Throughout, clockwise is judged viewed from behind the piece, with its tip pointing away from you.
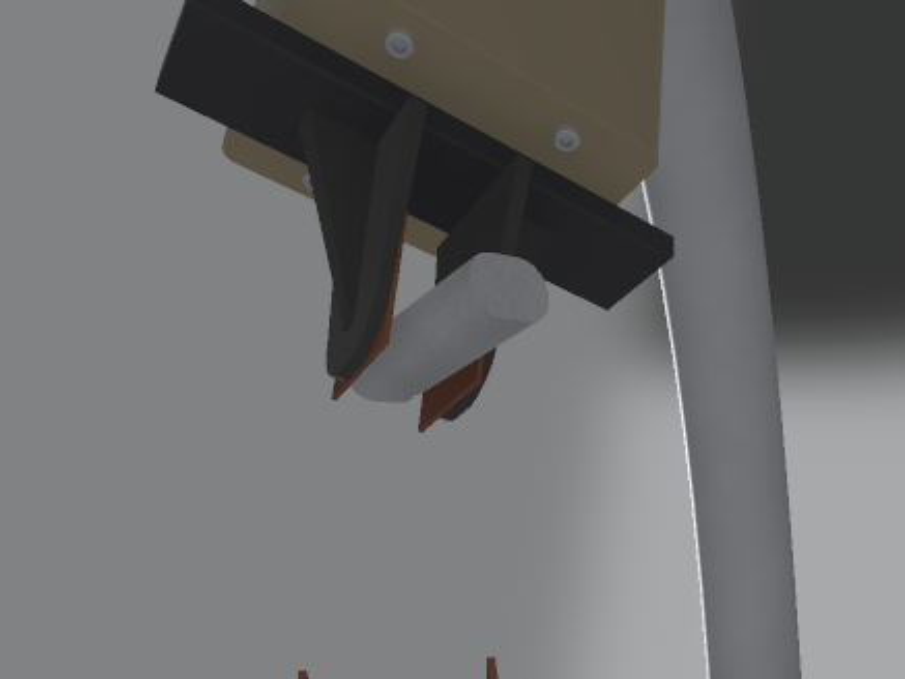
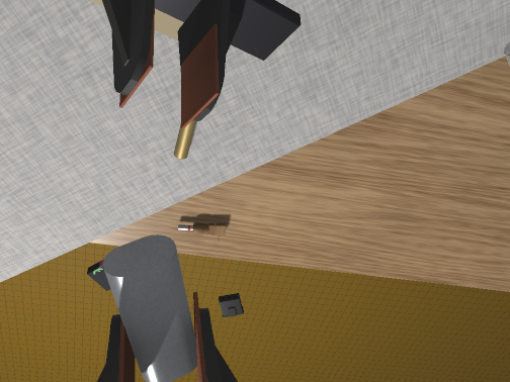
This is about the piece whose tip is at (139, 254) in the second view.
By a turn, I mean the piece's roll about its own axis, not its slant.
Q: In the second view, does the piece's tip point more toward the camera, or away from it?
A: Toward

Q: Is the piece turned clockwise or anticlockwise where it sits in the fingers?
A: Clockwise
